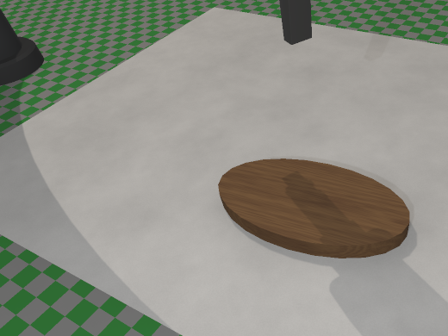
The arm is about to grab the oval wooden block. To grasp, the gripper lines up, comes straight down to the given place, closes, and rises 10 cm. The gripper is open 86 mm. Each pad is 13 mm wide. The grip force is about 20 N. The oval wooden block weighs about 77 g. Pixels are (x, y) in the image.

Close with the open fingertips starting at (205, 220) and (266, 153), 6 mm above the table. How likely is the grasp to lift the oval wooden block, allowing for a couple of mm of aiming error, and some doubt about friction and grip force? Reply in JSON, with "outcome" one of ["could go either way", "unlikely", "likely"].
{"outcome": "could go either way"}
